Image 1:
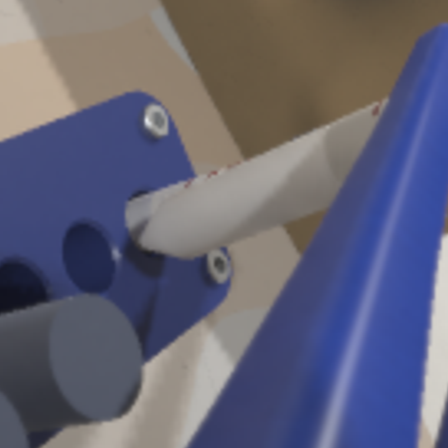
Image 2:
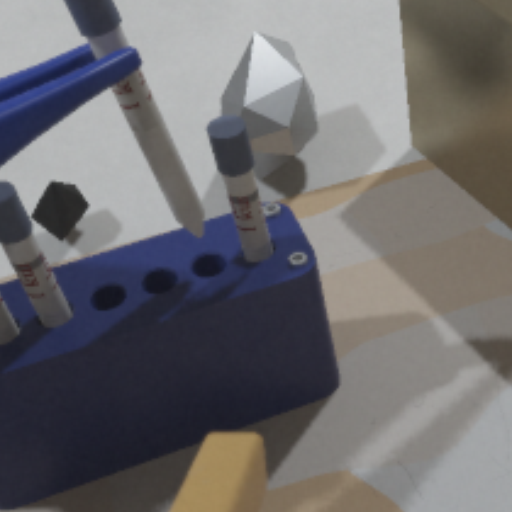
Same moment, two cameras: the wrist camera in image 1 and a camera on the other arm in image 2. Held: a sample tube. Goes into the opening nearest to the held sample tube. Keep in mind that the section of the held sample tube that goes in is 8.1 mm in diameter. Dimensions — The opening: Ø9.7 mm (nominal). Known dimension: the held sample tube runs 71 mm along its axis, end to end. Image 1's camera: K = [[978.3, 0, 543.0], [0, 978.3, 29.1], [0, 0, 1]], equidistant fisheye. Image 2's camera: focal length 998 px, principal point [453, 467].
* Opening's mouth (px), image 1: [92, 258]
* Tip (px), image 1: [145, 241]
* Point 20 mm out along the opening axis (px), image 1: [201, 225]
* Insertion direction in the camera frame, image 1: [-0.91, 0.32, 0.27]
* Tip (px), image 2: [199, 235]
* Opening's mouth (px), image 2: [208, 264]
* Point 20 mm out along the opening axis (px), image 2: [190, 206]
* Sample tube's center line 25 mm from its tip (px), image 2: [163, 157]
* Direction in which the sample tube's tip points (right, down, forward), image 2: [0.17, 0.60, 0.78]
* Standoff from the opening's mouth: 10.3 mm
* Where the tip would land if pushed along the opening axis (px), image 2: [208, 263]
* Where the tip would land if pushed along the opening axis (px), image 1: [92, 257]
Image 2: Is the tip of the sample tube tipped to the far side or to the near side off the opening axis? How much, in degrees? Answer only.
Near side, 4 deg
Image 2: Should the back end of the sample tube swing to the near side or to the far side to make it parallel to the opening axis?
Near side
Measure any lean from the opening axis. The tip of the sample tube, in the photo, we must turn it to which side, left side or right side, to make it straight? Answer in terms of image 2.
left
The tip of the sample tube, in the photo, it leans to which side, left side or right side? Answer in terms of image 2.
right
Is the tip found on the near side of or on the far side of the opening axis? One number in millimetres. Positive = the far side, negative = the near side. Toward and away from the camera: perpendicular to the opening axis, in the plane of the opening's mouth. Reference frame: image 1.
+0.1
